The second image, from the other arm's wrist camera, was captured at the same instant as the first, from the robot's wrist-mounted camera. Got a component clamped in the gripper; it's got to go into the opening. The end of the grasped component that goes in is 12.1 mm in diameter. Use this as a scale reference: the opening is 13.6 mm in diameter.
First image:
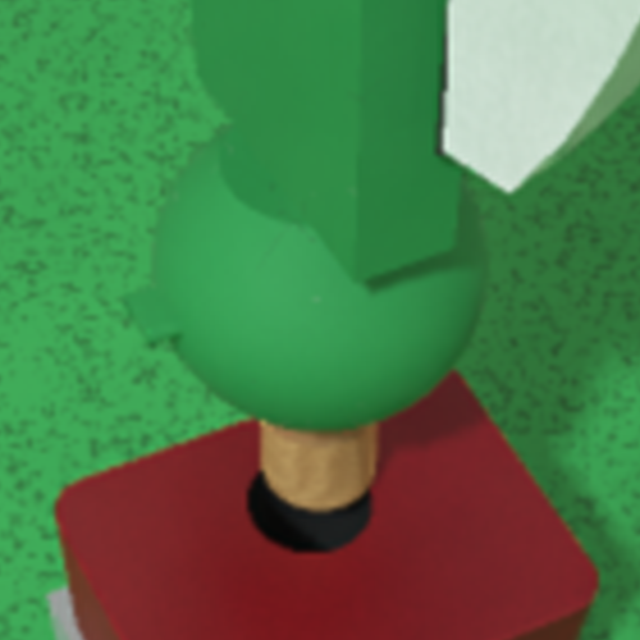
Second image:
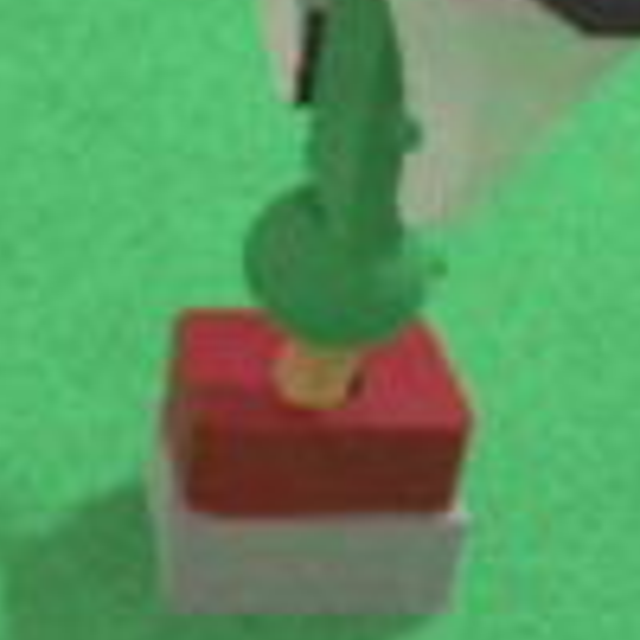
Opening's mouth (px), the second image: [322, 379]
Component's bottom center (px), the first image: [319, 468]
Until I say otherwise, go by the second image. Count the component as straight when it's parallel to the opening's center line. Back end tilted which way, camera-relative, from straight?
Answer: Toward the camera.
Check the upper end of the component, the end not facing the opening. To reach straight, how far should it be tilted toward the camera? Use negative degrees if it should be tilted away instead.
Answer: -3.7°
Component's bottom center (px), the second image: [311, 386]
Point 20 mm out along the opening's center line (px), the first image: [319, 359]
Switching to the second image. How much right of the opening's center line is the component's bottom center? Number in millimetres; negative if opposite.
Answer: -2
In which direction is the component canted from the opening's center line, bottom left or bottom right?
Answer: Left
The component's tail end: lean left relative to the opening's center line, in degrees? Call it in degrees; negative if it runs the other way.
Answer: -2.3
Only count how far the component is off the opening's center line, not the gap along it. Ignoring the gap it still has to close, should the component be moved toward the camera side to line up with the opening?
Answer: No
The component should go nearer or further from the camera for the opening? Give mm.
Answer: Further, 4 mm.
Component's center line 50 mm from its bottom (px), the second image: [364, 126]
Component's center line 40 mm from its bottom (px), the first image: [319, 109]
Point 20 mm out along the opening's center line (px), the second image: [339, 278]
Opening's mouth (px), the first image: [309, 502]
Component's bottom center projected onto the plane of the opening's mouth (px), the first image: [319, 472]
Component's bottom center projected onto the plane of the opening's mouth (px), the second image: [311, 389]
